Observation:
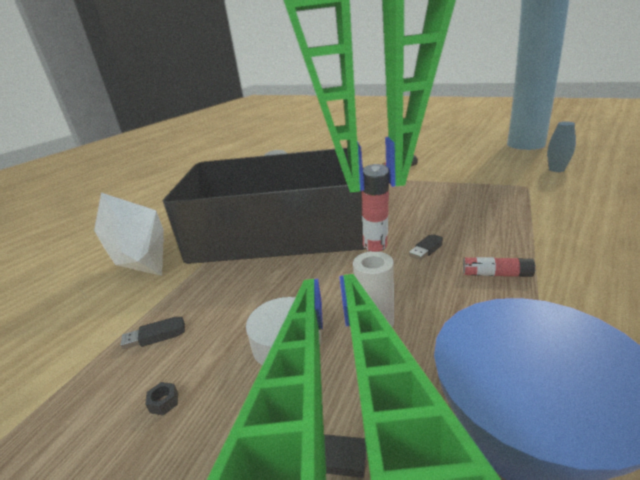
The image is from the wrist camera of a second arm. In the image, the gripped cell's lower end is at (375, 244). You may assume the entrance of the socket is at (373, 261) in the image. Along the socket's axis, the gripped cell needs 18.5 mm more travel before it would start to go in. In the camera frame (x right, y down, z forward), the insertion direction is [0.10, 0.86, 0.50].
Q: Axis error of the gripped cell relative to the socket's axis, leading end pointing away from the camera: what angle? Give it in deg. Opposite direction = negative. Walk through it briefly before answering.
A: Leading end at (375, 244)
50 mm back along its center line: (375, 170)
If it were straight, that would be at (372, 164)
The difference has a component of 5.0 px toward the camera
At about 0.65 px/mm, that's 5.0 / 0.65 = 7.7 mm
Its upper end leans asin(7.7 / 50) = 9° that way, so its leading end points away from the camera
So: +9

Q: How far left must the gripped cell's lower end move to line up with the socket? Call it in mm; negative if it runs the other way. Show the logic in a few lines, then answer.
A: Leading end at (375, 244), socket at (373, 261)
Gap along the axis ≈ 18.5 mm
Pushed straight in, it lands at (376, 270)
Its miss has a component of 2.8 px right
Scale that way ≈ 1.6 px/mm
Offset = 2.8 / 1.6 = 1.7 mm
So: +1.7

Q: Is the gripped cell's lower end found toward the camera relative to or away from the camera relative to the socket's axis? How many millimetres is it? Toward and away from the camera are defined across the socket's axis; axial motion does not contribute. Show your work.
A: Leading end at (375, 244), socket at (373, 261)
Gap along the axis ≈ 18.5 mm
Pushed straight in, it lands at (376, 270)
Its miss has a component of 8.7 px toward the camera
Scale that way ≈ 0.88 px/mm
Offset = 8.7 / 0.88 = 9.9 mm
So: toward, 9.9 mm
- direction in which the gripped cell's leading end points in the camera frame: [0.08, 0.77, 0.63]
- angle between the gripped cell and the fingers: 11°
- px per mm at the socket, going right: 1.6
